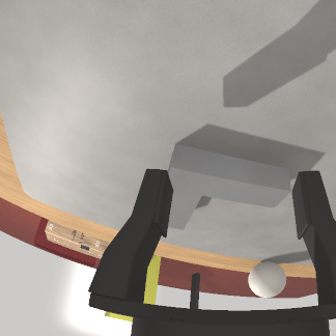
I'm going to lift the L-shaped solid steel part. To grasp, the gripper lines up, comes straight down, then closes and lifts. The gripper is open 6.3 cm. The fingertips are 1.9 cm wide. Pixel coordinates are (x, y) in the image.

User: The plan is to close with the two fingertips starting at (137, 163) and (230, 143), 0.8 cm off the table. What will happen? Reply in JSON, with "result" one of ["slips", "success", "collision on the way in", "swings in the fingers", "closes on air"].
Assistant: {"result": "slips"}
